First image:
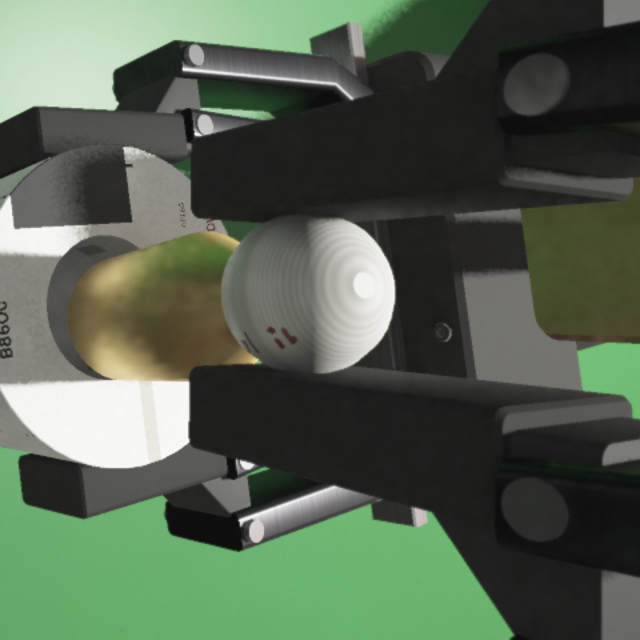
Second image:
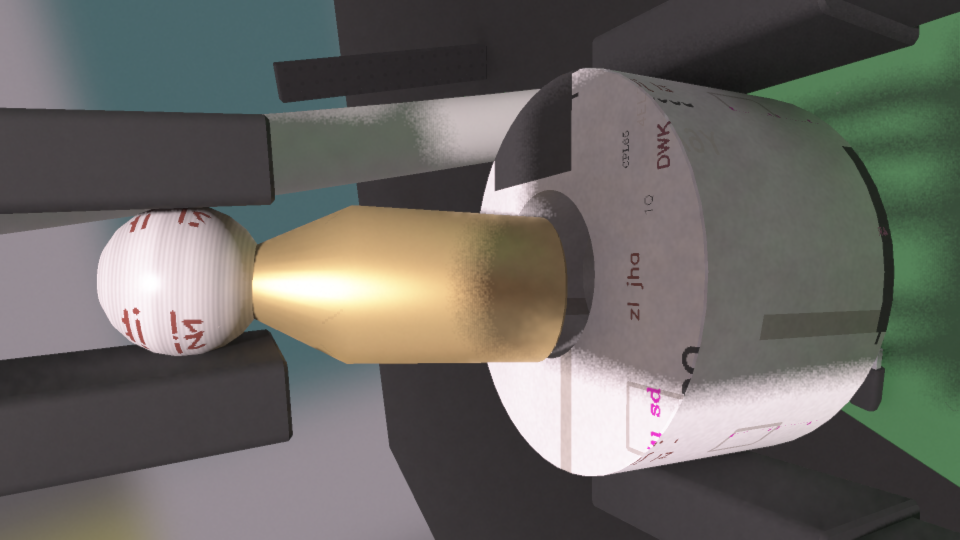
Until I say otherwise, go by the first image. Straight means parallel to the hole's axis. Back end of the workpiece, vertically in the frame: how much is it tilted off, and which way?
2°, up
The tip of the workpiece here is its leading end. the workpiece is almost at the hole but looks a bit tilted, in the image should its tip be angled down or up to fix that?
its tip should be angled up.
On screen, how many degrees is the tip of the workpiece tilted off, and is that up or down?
2°, down
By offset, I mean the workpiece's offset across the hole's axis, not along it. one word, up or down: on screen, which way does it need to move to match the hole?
up
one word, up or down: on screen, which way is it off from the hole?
down
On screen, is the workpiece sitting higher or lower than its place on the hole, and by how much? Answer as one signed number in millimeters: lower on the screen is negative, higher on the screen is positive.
-2 mm
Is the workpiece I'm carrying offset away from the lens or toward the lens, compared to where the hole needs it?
It's offset away from the lens.
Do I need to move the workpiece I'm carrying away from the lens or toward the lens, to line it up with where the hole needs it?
I need to move it toward the lens.
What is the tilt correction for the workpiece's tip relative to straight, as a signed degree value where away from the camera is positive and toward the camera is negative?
-9°
